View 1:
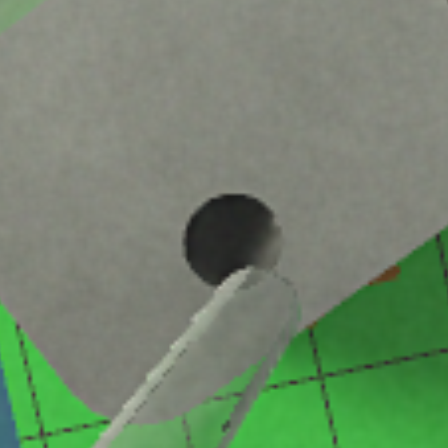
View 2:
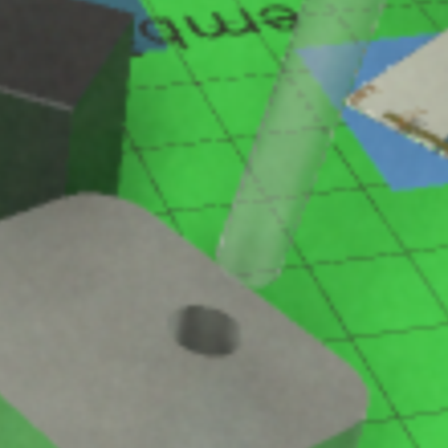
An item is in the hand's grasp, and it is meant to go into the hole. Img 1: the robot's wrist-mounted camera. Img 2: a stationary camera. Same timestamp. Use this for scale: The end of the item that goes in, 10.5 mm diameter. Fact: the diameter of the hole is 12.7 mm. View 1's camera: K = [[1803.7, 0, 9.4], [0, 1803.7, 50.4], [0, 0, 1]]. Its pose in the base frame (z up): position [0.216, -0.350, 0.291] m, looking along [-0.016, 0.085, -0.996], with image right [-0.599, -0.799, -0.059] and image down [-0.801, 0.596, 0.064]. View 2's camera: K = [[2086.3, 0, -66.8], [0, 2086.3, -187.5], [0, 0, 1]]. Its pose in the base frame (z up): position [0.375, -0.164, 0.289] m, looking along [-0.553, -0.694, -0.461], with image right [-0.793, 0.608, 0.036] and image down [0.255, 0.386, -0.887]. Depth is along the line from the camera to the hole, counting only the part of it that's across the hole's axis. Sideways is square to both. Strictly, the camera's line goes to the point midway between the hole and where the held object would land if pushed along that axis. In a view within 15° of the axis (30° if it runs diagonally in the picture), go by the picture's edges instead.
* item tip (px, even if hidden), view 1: (259, 307)
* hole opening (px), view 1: (233, 242)
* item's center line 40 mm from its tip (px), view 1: (184, 416)
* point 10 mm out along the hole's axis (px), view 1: (243, 262)
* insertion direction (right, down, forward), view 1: [0.00, -0.14, 0.99]
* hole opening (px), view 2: (205, 330)
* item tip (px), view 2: (247, 262)
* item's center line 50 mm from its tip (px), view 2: (322, 59)
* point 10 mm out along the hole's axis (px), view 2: (215, 280)
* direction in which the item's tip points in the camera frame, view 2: [-0.12, 0.73, 0.67]
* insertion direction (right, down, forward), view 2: [-0.11, 0.91, 0.40]
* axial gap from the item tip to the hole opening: 12.6 mm
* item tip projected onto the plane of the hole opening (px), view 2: (233, 326)
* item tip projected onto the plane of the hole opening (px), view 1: (245, 279)

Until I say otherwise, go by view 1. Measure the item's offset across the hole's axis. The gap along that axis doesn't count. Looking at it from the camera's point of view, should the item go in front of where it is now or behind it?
front

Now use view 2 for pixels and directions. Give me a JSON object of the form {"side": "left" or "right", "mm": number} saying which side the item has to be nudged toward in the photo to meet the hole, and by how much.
{"side": "left", "mm": 4.3}

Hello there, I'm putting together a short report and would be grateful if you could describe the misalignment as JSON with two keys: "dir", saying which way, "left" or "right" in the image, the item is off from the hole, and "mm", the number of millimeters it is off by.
{"dir": "right", "mm": 4.3}
